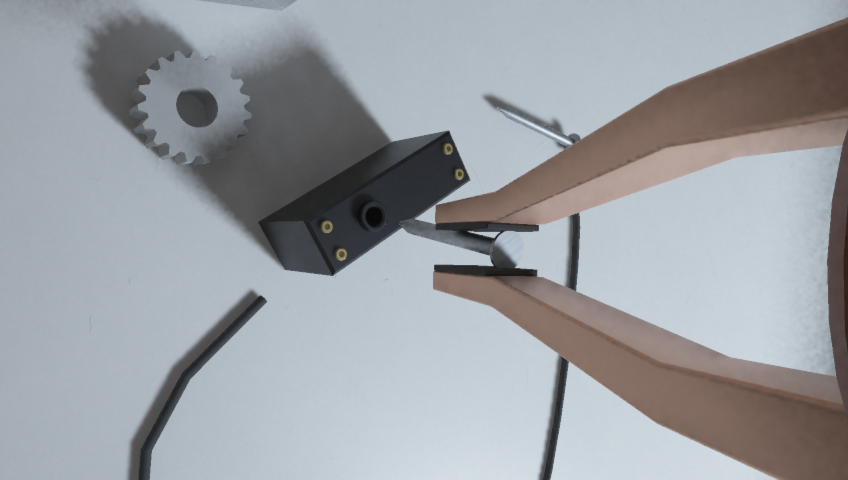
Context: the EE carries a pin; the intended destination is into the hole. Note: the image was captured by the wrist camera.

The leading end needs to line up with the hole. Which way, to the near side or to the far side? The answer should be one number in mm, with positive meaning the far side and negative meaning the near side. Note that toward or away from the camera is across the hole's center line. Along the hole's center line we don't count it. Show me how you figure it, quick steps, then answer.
Leading end at (399, 223), hole at (375, 216)
Gap along the axis ≈ 13.5 mm
Pushed straight in, it lands at (377, 223)
Its miss has a component of 2.2 px to the far side
Scale that way ≈ 2.5 px/mm
Offset = 2.2 / 2.5 = 0.9 mm
=> -0.9
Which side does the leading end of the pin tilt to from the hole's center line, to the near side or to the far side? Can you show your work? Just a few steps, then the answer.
Leading end at (399, 223)
50 mm back along its center line: (499, 248)
If it were straight, that would be at (504, 221)
The difference has a component of 3.8 px to the near side
At about 2.83 px/mm, that's 3.8 / 2.83 = 1.3 mm
Its tail end leans asin(1.3 / 50) = 1° that way, so its leading end points to the far side
=> Far side
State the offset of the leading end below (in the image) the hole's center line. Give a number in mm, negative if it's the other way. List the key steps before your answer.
Leading end at (399, 223), hole at (375, 216)
Gap along the axis ≈ 13.5 mm
Pushed straight in, it lands at (377, 223)
Its miss has a component of 7.4 px toward the bottom of the picture
Scale that way ≈ 2.92 px/mm
Offset = 7.4 / 2.92 = 2.5 mm
=> +2.5
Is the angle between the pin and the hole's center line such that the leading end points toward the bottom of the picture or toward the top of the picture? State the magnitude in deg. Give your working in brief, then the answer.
Leading end at (399, 223)
50 mm back along its center line: (499, 248)
If it were straight, that would be at (504, 221)
The difference has a component of 26.7 px toward the bottom of the picture
At about 3.8 px/mm, that's 26.7 / 3.8 = 7.0 mm
Its tail end leans asin(7.0 / 50) = 8° that way, so its leading end points toward the top of the picture
=> 8° up
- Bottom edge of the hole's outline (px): (375, 225)
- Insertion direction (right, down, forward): [-0.58, -0.01, 0.81]
